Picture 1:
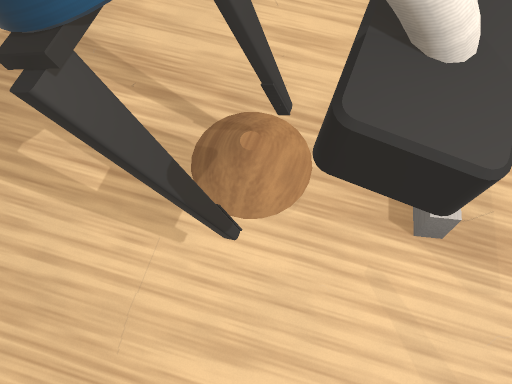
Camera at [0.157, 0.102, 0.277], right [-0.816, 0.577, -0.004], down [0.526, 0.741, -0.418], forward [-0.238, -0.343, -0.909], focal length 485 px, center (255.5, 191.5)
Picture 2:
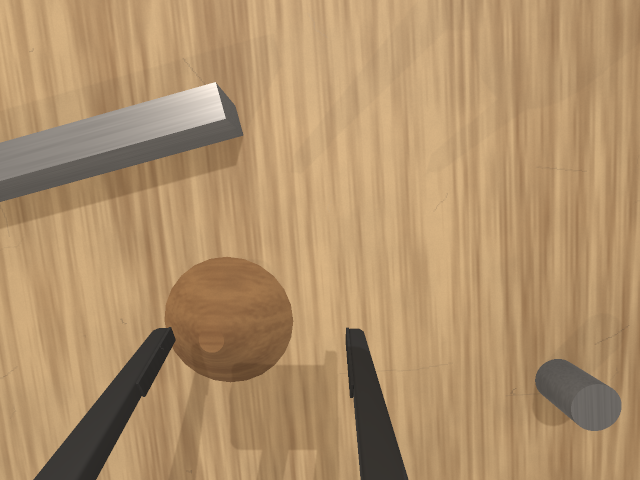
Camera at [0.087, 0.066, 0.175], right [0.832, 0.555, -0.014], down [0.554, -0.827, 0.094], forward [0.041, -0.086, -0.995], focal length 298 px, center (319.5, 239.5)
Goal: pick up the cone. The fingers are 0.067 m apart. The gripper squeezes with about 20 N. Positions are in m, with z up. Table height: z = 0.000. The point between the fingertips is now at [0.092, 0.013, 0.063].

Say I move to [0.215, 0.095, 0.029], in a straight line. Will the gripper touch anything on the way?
No

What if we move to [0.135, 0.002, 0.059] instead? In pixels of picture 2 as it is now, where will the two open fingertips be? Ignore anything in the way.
[255, 406] and [418, 407]

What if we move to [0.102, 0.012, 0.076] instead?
[178, 365] and [370, 366]

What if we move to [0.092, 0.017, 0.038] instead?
[205, 303] and [347, 303]

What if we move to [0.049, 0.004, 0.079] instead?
[29, 302] and [227, 302]

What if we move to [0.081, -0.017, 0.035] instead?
[153, 345] and [289, 346]

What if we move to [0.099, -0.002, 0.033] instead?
[200, 340] and [335, 340]

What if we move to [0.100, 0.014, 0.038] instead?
[217, 318] and [358, 318]
